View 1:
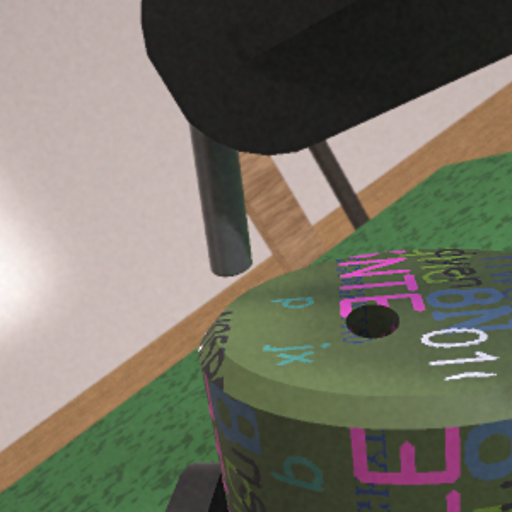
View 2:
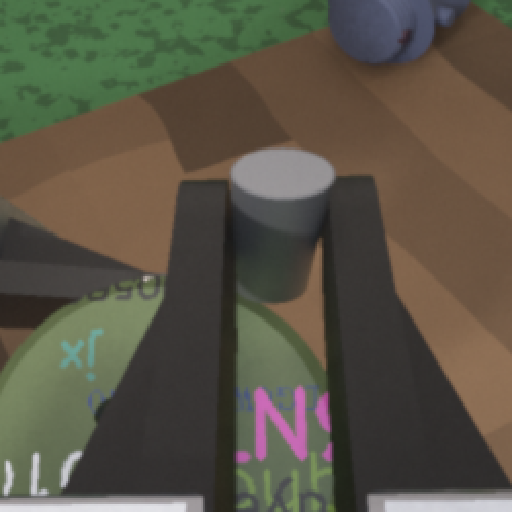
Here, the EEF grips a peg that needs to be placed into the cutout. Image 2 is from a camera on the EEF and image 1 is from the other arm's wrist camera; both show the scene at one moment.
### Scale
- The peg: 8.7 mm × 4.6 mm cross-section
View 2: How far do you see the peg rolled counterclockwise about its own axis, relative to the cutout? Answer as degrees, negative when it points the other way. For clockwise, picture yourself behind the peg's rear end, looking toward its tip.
-2
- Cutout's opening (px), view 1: (372,320)
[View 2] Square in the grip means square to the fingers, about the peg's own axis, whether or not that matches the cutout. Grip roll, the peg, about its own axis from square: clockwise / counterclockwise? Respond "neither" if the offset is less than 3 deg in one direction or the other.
neither
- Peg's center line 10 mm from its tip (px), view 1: (219,174)
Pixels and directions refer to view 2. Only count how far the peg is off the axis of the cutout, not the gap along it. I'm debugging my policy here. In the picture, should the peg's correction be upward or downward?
Downward
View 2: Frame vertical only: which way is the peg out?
Toward the top
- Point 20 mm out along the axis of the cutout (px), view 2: (102,386)
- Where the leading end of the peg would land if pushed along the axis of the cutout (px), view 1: (234,280)
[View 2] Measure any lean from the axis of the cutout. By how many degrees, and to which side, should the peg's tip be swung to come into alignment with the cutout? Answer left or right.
2 degrees, right
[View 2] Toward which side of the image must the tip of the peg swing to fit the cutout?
Right
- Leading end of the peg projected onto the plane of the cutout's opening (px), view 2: (271,289)
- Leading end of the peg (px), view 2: (270,285)
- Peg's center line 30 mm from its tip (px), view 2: (280,200)
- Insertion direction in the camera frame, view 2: [0.06, 0.35, 0.94]
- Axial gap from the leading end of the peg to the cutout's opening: 1.6 mm
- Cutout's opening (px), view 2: (133,415)
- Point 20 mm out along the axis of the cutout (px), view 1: (356,93)
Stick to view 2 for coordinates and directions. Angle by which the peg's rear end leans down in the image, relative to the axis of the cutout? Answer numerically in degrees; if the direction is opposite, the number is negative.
1
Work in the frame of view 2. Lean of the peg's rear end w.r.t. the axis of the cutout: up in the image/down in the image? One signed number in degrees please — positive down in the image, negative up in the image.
1
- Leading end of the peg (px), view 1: (231,267)
